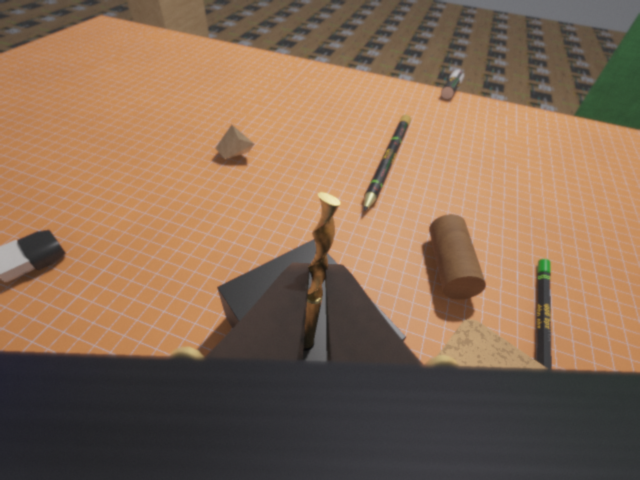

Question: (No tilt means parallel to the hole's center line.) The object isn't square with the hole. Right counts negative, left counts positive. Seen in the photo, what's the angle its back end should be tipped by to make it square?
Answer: 2°

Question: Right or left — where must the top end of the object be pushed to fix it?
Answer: It must be pushed to the left.
